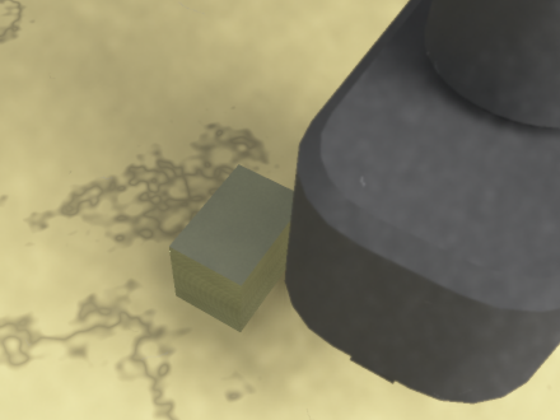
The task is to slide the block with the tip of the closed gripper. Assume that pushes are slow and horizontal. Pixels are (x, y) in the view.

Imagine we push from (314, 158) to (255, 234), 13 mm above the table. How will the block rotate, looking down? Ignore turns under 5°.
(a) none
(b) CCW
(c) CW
a
